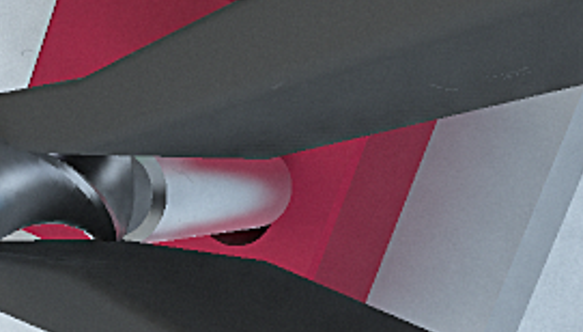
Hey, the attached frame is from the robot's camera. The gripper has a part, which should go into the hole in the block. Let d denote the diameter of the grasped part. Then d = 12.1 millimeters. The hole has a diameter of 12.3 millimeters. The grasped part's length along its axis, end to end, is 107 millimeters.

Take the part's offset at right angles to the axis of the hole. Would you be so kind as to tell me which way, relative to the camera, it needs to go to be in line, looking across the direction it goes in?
Away from the camera

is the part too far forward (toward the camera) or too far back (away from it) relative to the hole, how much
too far forward, 4.4 mm

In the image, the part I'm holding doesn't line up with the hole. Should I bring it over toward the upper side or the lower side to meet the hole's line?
lower

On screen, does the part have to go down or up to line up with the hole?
Down

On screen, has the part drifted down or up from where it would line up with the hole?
Up
